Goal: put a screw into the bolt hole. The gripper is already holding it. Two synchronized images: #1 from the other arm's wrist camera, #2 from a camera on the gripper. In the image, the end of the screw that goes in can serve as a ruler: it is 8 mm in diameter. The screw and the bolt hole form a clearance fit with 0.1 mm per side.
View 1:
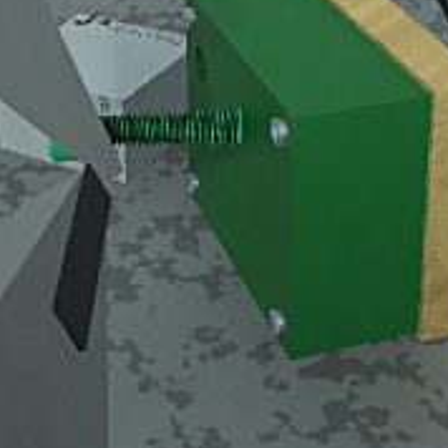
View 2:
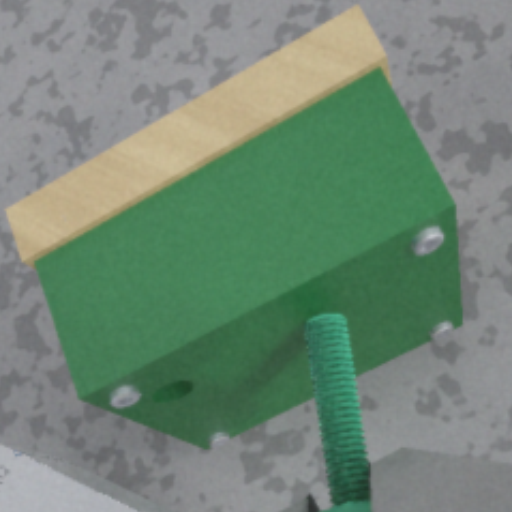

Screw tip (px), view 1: x=240, y=127
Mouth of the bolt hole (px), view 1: x=200, y=63
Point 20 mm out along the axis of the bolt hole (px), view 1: x=115, y=76
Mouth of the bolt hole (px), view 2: x=173, y=392
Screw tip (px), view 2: x=324, y=322
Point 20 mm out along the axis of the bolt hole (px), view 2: x=209, y=489
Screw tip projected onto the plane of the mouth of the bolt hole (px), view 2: x=322, y=317
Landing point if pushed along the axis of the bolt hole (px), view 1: x=245, y=126

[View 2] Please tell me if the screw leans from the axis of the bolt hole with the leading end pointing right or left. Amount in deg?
Right, 14 deg

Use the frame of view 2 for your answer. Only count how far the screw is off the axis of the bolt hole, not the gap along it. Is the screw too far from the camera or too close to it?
Too close to the camera, by 5.7 mm.

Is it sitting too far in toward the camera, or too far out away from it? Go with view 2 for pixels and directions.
Too far in toward the camera
